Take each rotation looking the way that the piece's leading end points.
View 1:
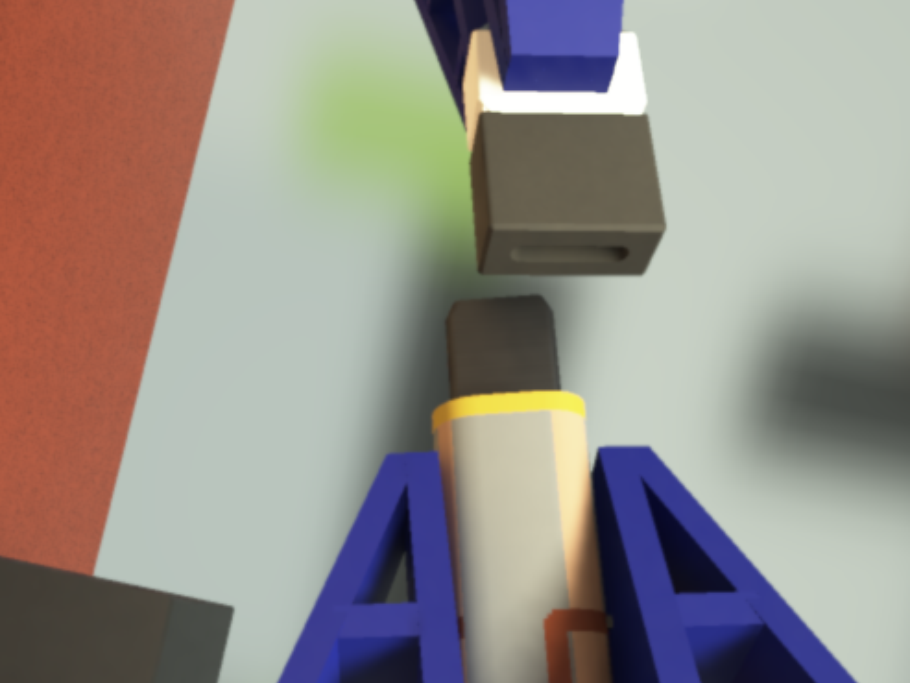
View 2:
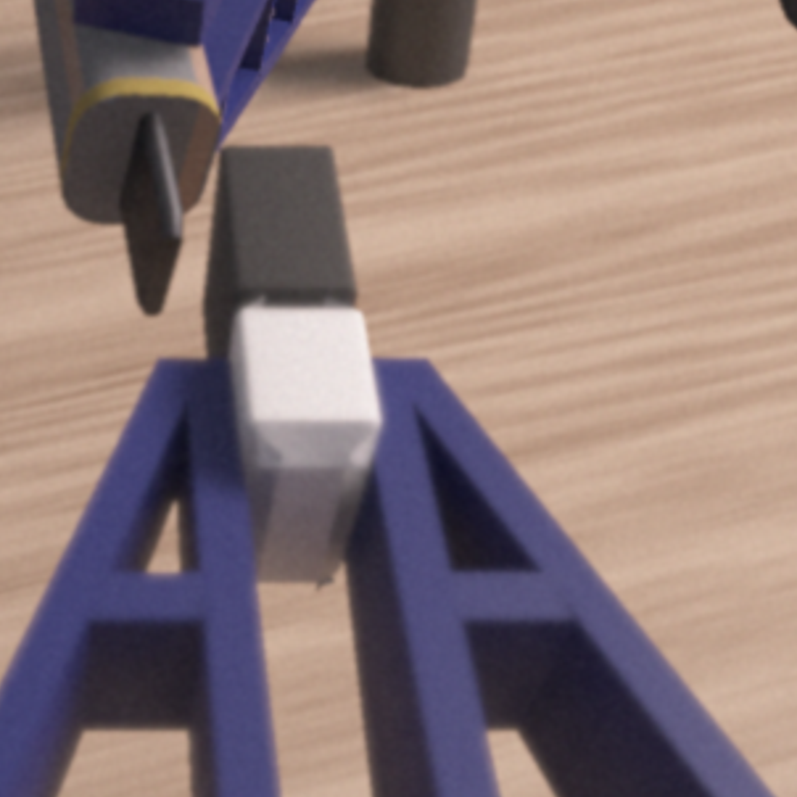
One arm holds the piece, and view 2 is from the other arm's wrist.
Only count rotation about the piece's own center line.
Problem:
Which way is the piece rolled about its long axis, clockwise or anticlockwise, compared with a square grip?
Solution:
anticlockwise

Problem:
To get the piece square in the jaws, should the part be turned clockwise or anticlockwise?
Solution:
clockwise
